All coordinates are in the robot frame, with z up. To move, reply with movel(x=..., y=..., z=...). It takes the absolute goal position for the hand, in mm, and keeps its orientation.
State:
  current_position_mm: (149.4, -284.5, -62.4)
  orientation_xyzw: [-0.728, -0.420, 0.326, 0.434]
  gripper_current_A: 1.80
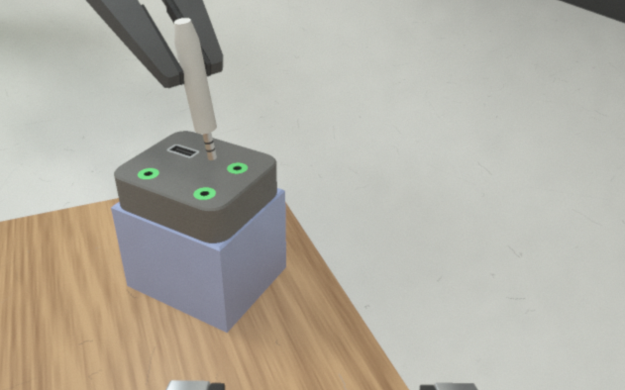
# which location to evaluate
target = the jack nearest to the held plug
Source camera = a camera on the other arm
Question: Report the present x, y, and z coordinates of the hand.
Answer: (149.4, -284.5, -62.4)
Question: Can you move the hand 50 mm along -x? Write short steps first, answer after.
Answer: Now at (149.4, -284.5, -62.4)
Move by (-50.0, 0.0, 0.0)
x: 149.4 - 50.0 = 99.4
y: -284.5 + 0.0 = -284.5
z: -62.4 + 0.0 = -62.4
=> movel(x=99.4, y=-284.5, z=-62.4)
